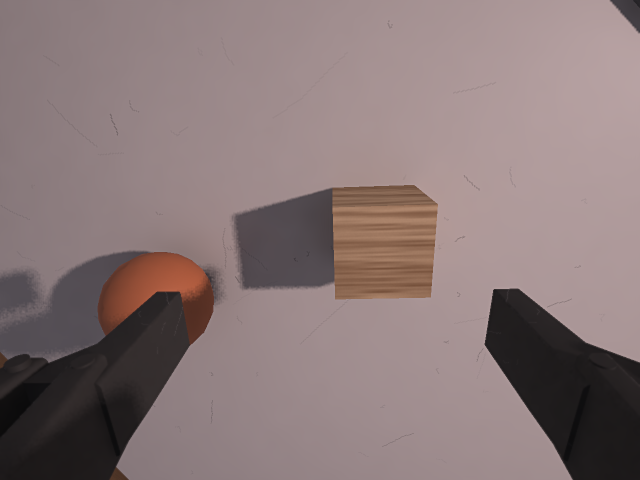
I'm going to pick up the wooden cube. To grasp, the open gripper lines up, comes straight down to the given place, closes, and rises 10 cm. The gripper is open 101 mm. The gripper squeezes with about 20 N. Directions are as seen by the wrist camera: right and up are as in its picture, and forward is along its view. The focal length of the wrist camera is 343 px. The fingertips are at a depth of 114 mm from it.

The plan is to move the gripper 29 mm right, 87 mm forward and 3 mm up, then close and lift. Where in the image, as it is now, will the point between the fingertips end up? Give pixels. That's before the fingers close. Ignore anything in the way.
(377, 279)

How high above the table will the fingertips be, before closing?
21 mm

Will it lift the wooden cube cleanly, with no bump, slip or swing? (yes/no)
yes

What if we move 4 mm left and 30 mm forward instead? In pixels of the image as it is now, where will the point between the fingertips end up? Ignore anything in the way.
(322, 302)

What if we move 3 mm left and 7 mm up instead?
(326, 297)

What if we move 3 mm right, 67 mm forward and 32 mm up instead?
(335, 229)

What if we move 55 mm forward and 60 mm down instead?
(329, 414)

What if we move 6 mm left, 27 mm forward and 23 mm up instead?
(316, 247)

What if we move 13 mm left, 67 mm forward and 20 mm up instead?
(305, 252)

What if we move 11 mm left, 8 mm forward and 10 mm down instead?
(302, 342)

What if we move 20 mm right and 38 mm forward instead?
(376, 300)
